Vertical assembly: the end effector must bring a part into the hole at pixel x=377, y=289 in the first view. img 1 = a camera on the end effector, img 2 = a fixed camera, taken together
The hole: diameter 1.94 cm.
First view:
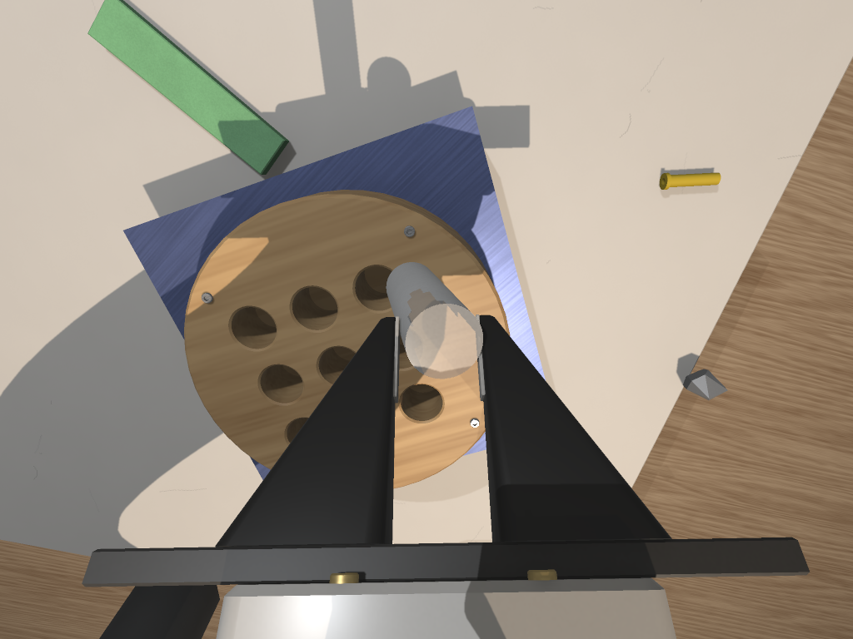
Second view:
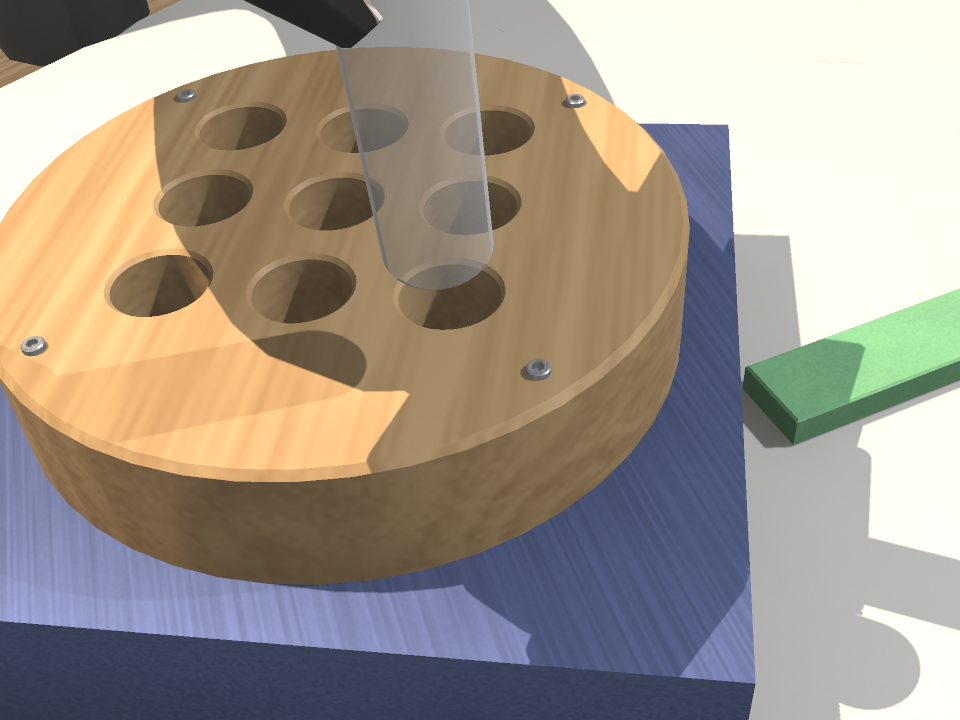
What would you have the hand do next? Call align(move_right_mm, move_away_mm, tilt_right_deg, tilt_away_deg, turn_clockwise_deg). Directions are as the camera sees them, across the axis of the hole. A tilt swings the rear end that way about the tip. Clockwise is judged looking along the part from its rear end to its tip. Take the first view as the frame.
align(-11.9, 12.0, -8, 7, 0)
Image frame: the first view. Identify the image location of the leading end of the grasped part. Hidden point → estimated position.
[411, 286]
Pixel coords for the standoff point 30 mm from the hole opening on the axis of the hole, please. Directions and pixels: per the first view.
[367, 312]
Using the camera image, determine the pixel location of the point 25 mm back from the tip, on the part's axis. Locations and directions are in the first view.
[421, 303]
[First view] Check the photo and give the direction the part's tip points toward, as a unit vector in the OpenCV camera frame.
[-0.17, -0.28, 0.95]
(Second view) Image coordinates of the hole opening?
[449, 292]
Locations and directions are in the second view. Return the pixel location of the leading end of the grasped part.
[438, 251]
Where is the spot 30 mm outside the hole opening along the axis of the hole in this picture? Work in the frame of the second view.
[435, 155]
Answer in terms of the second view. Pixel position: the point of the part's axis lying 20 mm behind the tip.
[423, 161]
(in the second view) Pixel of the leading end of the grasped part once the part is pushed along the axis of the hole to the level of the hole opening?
[448, 353]
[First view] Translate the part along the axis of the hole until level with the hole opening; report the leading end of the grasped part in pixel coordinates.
[413, 271]
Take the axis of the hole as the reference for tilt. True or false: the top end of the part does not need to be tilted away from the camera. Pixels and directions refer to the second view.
False
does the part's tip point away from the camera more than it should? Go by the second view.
yes
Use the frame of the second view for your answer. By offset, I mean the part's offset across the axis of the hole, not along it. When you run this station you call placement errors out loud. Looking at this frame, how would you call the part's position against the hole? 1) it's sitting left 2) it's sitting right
1
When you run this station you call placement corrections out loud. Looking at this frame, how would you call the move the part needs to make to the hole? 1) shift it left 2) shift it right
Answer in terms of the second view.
2
